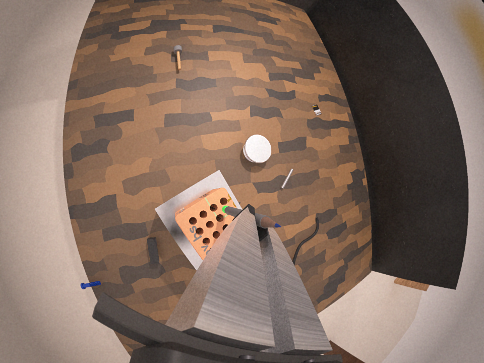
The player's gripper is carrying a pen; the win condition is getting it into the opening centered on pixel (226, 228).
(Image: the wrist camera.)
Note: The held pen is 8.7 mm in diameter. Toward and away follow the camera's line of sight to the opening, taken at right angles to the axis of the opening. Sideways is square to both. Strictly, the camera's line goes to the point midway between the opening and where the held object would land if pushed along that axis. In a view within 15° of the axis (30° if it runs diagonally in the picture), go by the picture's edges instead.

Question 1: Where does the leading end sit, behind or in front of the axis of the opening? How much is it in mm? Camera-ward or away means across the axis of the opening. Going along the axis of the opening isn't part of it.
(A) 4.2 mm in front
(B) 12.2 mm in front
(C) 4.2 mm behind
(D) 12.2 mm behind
B
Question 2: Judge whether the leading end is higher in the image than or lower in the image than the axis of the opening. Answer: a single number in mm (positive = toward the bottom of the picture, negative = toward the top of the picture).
-20.2
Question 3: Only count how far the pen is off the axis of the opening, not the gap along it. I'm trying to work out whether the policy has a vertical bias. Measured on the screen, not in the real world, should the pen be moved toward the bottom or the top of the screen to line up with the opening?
Bottom
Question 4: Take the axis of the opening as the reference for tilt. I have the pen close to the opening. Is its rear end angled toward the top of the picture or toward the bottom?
Bottom
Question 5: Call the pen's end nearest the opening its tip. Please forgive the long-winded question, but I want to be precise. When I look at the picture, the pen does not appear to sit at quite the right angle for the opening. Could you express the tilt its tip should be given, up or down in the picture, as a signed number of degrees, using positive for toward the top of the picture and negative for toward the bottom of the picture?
-2°
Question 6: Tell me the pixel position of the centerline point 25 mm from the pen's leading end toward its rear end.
(232, 211)
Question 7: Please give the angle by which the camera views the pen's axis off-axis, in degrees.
17
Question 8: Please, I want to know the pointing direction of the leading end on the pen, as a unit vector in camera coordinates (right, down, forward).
[-0.35, 0.04, 0.94]
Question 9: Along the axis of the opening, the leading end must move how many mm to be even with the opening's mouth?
Hard to tell from this far: about 0 to 13 mm. A closer look would settle it.
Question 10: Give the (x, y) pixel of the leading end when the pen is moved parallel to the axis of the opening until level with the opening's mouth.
(223, 208)
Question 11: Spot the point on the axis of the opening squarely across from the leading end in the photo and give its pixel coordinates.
(228, 229)
